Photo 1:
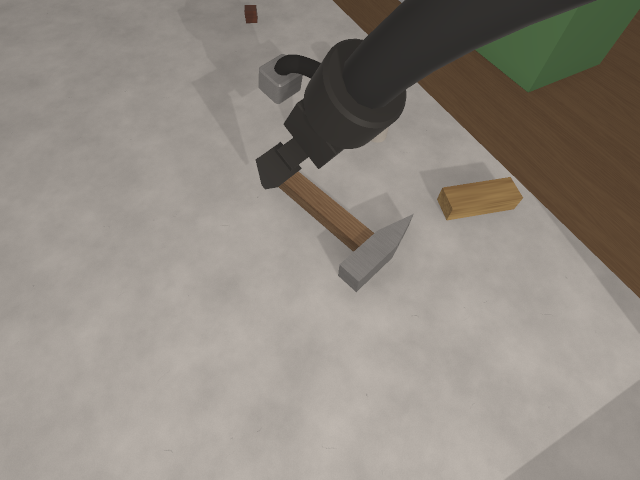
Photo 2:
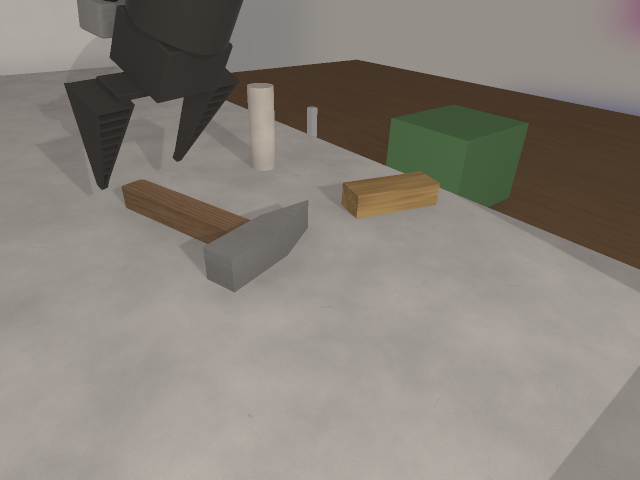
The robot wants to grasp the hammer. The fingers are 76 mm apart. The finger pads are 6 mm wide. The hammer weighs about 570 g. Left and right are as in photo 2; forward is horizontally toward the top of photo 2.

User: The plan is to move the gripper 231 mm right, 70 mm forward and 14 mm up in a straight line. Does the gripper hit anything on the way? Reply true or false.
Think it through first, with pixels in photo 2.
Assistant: Path of the gripper's tip: [142, 171] to [383, 139]
Height above the table: 37 mm to 51 mm
Nothing is in the way.
Answer: false
